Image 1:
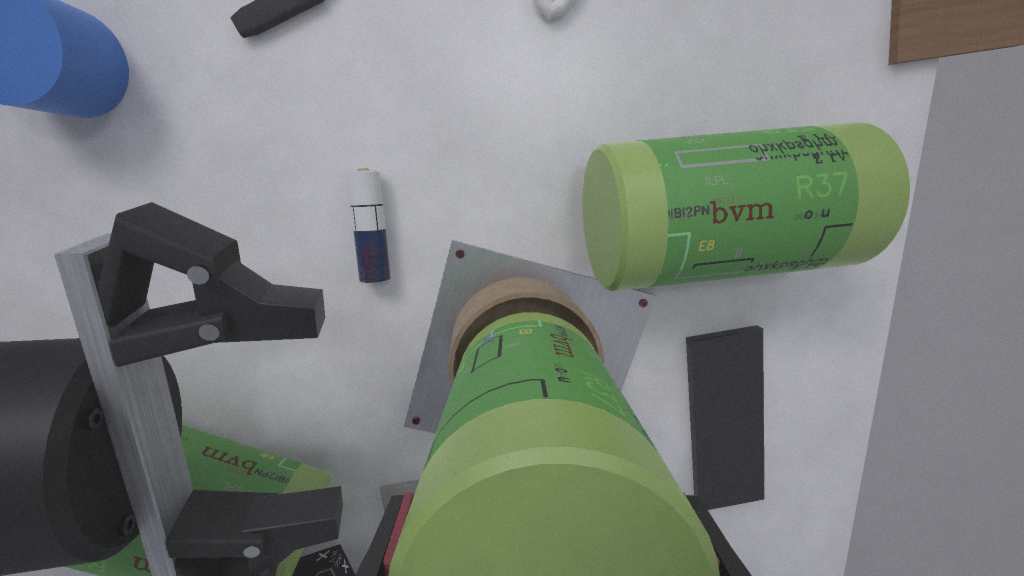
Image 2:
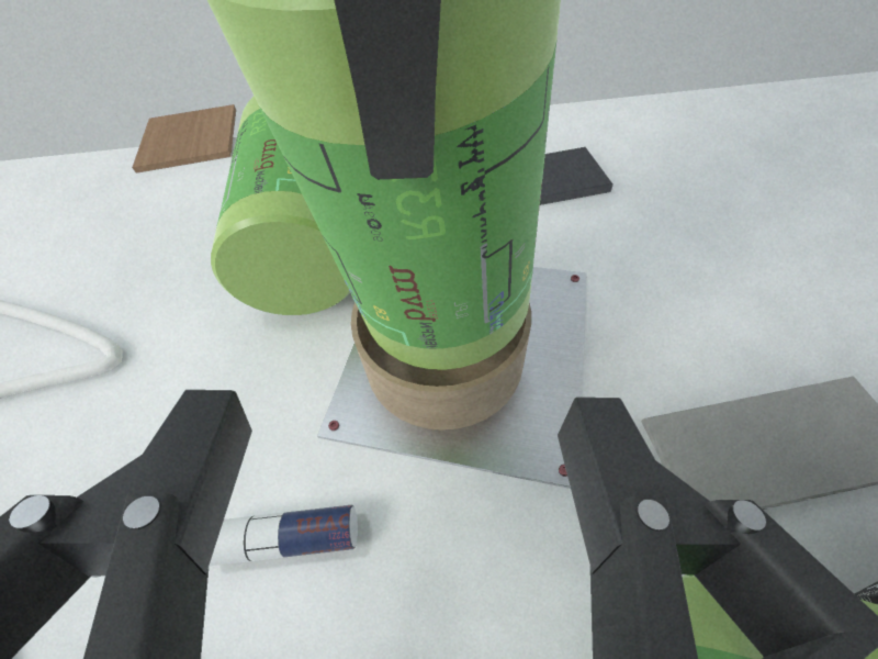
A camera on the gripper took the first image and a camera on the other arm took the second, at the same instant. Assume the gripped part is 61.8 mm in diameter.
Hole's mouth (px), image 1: (527, 368)
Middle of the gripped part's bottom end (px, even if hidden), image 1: (529, 381)
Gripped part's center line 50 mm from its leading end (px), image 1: (536, 439)
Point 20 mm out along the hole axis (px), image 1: (533, 388)
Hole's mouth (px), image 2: (440, 311)
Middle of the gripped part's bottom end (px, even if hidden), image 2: (445, 297)
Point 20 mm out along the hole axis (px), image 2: (437, 276)
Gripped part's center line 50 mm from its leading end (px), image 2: (426, 194)
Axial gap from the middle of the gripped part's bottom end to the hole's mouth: 8.3 mm
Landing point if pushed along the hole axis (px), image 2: (446, 311)
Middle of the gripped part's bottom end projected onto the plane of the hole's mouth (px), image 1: (527, 373)
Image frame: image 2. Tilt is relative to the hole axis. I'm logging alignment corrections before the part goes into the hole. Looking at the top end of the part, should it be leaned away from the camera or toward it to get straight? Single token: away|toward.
away
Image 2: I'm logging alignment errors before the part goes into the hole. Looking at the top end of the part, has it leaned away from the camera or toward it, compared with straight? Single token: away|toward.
toward
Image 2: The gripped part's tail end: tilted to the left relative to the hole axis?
Yes
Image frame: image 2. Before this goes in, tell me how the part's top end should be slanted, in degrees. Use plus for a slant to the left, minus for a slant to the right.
-3.8°
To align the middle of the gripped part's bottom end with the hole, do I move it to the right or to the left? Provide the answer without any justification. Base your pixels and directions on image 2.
Left
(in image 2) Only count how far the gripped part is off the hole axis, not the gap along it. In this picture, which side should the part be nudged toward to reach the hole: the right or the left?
It should be nudged toward the left.
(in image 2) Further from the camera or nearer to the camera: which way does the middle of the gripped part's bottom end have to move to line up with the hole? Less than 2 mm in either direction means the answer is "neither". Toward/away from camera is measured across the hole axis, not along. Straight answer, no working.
neither
